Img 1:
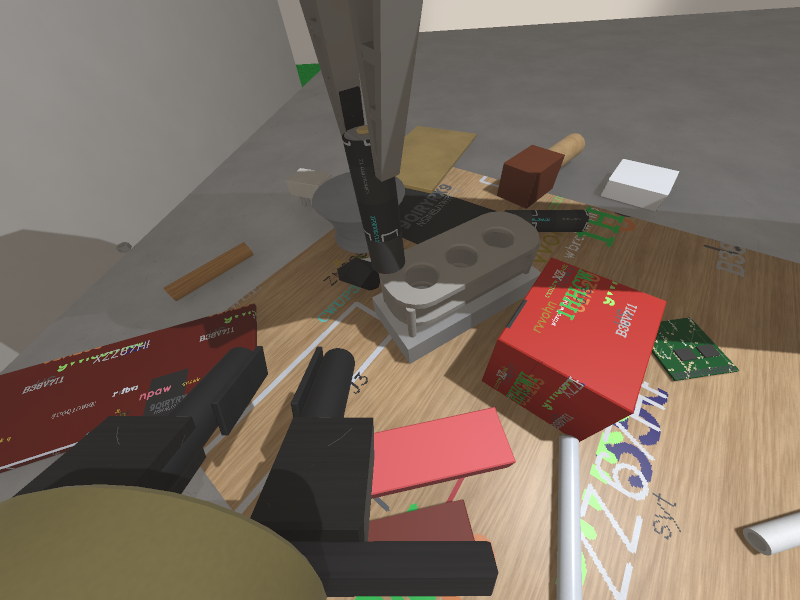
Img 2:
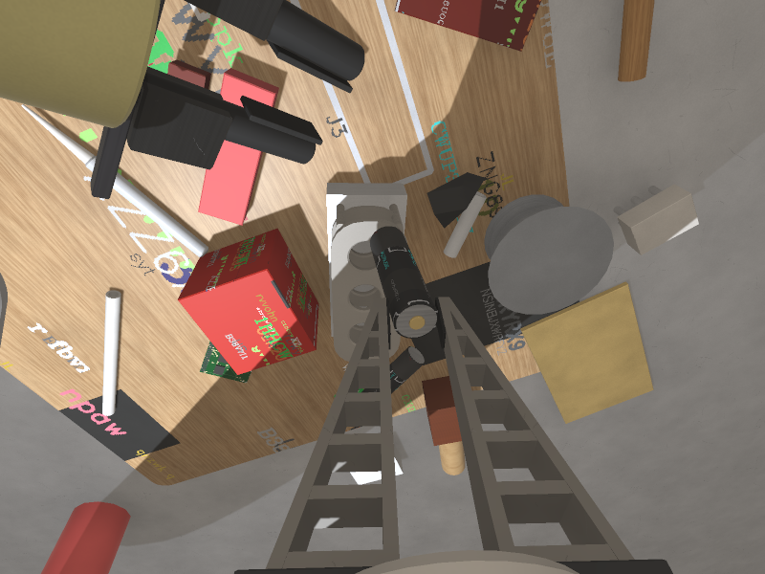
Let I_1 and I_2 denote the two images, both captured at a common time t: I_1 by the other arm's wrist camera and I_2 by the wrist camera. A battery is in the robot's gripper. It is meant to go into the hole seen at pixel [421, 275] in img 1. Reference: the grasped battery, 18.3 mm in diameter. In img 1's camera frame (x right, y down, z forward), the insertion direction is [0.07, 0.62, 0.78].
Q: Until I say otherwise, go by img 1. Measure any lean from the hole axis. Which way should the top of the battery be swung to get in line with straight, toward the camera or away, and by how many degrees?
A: Toward the camera, 4°
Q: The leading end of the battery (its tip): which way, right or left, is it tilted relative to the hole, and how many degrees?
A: Right, 2°
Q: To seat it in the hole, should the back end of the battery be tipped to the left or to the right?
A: right
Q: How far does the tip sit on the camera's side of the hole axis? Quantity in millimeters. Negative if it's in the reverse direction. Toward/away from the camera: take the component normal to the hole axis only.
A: -2
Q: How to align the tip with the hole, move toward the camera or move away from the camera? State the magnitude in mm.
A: Toward, 2 mm
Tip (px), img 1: [388, 263]
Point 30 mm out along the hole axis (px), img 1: [420, 232]
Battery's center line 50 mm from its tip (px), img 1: [372, 171]
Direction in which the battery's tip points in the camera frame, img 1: [0.11, 0.67, 0.73]
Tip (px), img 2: [387, 241]
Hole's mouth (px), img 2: [366, 257]
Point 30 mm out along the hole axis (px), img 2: [369, 287]
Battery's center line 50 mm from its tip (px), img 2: [408, 298]
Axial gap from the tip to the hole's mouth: 9 mm
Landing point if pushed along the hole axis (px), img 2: [385, 233]
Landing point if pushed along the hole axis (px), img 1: [390, 274]
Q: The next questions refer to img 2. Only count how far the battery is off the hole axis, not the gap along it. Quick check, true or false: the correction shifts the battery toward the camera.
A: False
